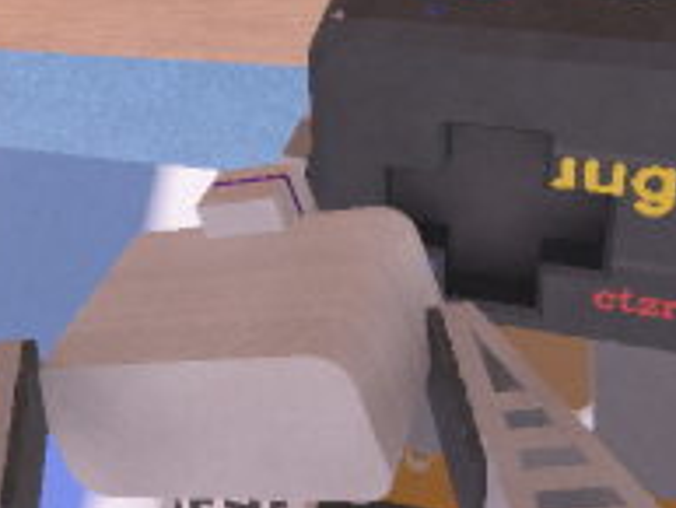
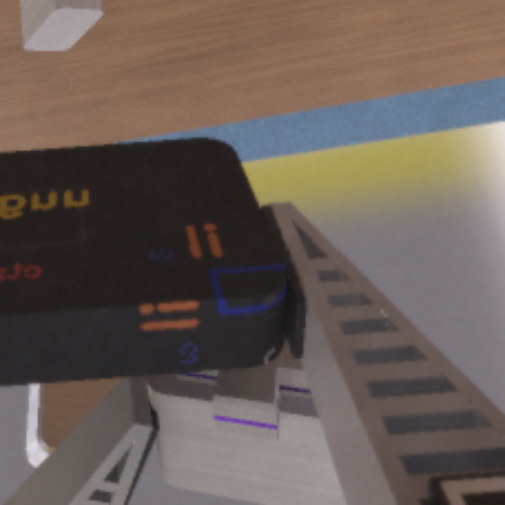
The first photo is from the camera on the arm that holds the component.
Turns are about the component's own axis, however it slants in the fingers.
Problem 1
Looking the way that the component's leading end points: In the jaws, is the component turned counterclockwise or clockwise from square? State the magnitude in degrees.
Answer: Counterclockwise, 19°

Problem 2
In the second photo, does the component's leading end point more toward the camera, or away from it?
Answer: Toward

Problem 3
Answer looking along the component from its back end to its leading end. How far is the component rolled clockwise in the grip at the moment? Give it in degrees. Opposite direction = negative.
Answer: -19

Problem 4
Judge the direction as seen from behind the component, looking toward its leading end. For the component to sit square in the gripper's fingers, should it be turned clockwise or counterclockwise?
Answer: Clockwise

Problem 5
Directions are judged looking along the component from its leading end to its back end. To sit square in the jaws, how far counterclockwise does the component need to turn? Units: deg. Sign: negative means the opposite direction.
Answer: +19
